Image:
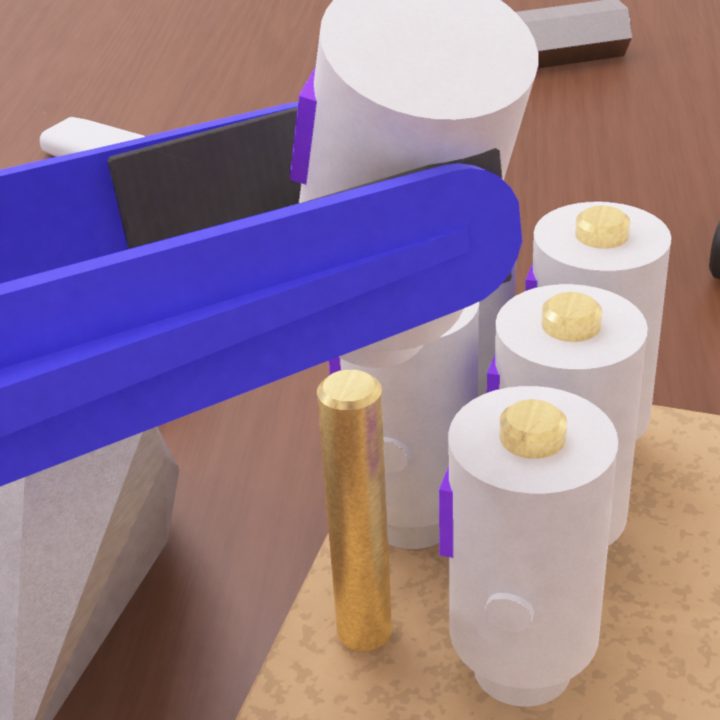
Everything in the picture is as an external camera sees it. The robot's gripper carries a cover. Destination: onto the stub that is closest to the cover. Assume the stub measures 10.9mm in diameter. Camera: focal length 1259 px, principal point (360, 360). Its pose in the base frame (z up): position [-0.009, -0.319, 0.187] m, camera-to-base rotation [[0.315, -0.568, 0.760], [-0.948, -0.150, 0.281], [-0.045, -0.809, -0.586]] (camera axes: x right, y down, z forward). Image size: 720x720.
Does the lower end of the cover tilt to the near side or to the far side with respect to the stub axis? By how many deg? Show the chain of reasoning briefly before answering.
If it were straight, the cover would be seen about 56° from end-on
It's seen about 39° from end-on
Its upper end leans 56 - 39 = 17° to the near side, so its lower end points to the far side
Answer: Far side, 17°
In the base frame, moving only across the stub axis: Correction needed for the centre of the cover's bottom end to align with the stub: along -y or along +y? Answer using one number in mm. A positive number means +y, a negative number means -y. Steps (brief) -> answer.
Move right ≈ -4.2 mm, along [0.35, -0.94, 0.00]
Move to the far side ≈ 2.2 mm, along [0.94, 0.35, 0.00]
y: -4.2 × -0.94 + 2.2 × 0.35 = 4.7 mm
Answer: +4.7
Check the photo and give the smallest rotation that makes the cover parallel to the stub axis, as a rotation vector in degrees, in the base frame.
[-15, 14, 0]
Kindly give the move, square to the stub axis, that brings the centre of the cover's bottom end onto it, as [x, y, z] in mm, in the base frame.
[0.6, 4.7, 0.0]
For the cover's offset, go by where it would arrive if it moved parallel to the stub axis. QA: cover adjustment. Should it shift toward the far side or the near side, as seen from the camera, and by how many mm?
Far side, 2.2 mm
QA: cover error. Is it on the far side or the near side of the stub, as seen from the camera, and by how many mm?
Near side, 2.2 mm
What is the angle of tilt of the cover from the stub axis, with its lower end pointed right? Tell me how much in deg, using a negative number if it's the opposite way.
-9
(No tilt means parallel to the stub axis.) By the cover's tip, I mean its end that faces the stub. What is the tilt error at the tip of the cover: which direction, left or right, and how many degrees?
Left, 9°
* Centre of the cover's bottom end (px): (370, 322)
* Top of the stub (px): (348, 385)
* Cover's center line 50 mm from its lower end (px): (420, 85)
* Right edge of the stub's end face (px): (374, 383)
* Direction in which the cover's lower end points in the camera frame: [-0.12, 0.59, 0.80]
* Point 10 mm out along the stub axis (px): (345, 336)
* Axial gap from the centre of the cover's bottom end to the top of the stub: 14.1 mm
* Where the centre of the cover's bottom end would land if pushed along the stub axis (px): (374, 391)
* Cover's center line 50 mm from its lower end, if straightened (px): (356, 22)
